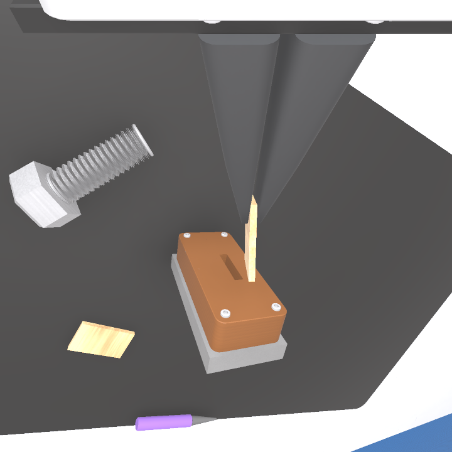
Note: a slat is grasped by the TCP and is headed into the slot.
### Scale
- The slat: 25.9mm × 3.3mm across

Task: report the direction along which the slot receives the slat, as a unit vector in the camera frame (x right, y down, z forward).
[-0.15, 0.90, 0.42]

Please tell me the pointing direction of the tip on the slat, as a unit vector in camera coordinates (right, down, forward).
[0.00, 0.94, 0.34]

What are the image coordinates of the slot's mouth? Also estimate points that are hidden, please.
(230, 266)

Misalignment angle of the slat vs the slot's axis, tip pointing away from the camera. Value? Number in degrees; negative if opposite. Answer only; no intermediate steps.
-4

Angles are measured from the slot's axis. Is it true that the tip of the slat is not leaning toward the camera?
No

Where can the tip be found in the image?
(249, 269)

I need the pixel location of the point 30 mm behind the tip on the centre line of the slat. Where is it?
(250, 218)

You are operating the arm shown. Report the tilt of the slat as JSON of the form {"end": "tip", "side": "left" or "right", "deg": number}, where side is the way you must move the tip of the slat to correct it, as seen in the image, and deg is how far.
{"end": "tip", "side": "left", "deg": 10}

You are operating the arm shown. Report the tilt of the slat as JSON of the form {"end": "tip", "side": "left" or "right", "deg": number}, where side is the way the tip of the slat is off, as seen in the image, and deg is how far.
{"end": "tip", "side": "right", "deg": 10}

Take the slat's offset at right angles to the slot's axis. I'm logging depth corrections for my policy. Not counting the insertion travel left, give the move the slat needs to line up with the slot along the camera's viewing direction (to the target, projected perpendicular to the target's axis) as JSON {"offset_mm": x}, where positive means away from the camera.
{"offset_mm": 14}

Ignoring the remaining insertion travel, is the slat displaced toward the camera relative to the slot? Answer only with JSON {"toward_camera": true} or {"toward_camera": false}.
{"toward_camera": true}

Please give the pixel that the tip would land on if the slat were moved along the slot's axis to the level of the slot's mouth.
(246, 283)

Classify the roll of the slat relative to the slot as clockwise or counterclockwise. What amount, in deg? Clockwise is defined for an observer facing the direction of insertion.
Clockwise, 19°

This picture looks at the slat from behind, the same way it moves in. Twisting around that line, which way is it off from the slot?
Clockwise.

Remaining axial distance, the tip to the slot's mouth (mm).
9 mm

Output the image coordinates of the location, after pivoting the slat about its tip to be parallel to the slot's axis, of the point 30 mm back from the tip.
(260, 221)

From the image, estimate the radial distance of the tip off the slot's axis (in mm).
18 mm
